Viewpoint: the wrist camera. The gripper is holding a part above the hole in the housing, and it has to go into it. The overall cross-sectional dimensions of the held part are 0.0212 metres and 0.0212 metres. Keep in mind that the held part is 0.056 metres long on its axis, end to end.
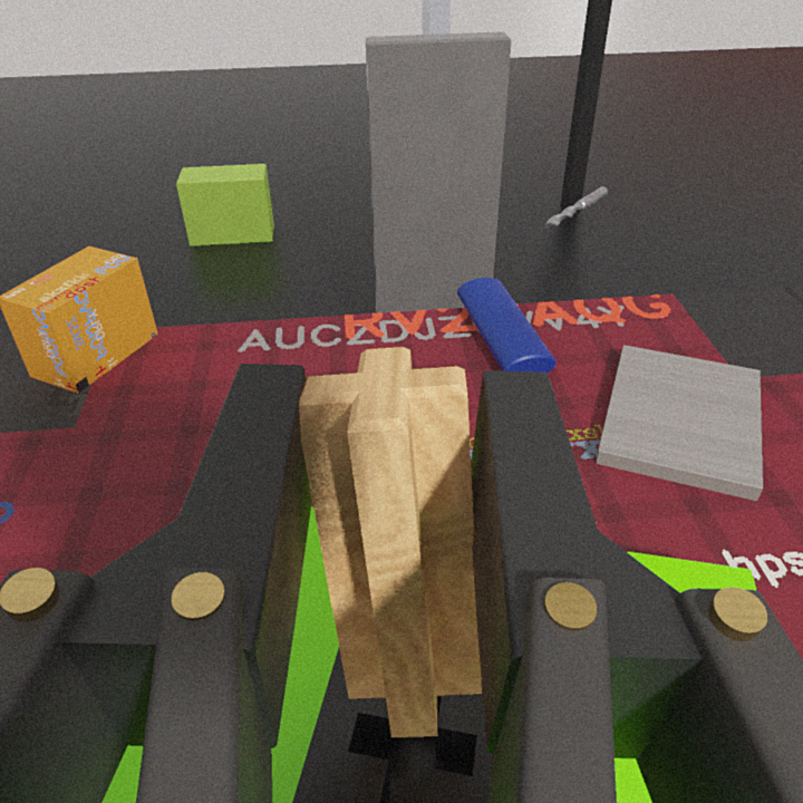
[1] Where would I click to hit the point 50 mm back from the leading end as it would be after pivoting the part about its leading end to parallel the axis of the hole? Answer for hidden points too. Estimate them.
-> [415, 459]
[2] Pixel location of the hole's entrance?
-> [413, 743]
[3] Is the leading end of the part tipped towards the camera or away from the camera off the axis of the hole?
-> Towards
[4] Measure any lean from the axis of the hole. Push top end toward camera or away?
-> toward
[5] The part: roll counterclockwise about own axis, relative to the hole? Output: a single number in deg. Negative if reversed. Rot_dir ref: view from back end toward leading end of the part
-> 10
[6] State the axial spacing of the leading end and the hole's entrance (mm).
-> 13.7 mm
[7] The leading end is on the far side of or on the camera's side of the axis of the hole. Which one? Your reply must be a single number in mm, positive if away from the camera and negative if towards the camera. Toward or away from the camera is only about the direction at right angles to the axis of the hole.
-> 3.4
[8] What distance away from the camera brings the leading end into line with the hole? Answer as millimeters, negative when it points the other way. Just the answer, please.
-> -3.4
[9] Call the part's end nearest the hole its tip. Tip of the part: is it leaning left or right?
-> Right.
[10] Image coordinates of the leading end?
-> [415, 682]
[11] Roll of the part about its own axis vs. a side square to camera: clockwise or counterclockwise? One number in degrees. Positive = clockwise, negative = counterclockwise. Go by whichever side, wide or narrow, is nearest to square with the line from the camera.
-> 6
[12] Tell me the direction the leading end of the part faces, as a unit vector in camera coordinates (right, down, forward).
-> [0.09, 0.87, 0.48]
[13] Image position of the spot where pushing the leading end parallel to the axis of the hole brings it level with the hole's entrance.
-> [415, 723]
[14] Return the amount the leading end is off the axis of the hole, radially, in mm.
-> 3.5 mm
